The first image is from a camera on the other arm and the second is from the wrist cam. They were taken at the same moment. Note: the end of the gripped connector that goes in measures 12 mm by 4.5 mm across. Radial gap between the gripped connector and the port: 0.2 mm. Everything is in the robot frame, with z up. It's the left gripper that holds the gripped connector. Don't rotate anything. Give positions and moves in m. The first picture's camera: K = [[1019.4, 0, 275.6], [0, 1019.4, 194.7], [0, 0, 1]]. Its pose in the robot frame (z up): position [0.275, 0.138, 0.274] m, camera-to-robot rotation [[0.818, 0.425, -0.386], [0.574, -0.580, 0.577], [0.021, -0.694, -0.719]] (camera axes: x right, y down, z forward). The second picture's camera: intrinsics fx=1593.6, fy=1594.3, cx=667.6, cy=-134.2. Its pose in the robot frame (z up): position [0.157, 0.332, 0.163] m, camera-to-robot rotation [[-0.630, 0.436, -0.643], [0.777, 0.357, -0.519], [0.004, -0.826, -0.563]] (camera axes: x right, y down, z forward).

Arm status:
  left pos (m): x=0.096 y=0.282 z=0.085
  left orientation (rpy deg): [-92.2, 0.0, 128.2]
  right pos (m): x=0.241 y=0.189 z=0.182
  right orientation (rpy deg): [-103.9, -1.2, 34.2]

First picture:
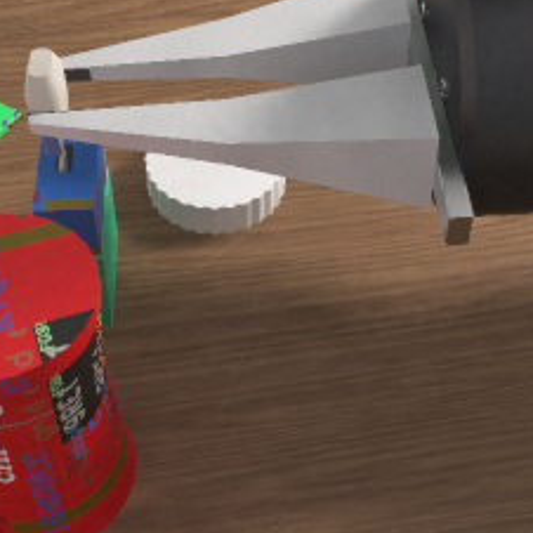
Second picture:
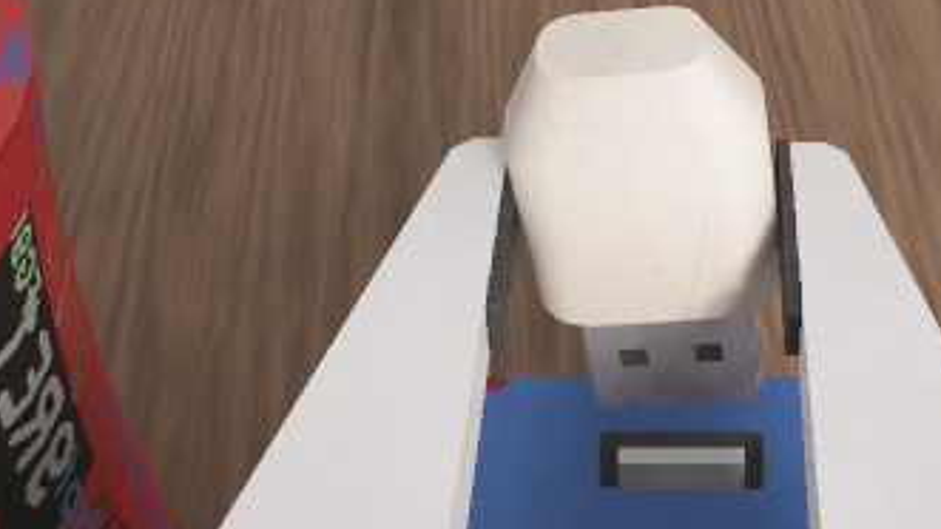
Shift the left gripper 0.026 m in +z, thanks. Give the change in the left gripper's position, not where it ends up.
x=0.000 y=0.000 z=0.026
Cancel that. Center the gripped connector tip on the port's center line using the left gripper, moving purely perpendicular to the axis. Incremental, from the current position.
x=0.001 y=0.001 z=0.000
